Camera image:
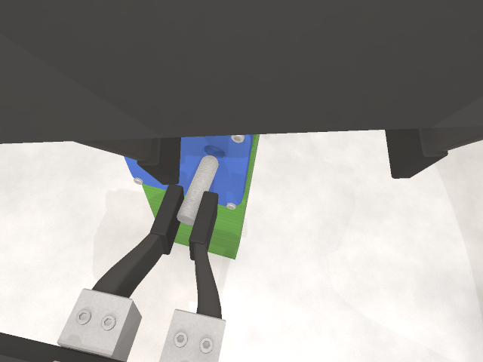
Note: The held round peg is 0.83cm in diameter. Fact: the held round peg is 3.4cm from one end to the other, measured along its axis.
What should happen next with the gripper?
It's lined up and straight, so slide it straight in.
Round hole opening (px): [214, 153]
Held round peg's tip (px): [212, 157]
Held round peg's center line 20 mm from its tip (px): [197, 192]
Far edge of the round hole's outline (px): [211, 158]
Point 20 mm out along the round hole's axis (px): [200, 188]
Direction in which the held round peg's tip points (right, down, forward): [0.28, -0.79, 0.54]
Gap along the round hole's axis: 2.4 mm
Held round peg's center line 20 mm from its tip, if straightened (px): [198, 193]
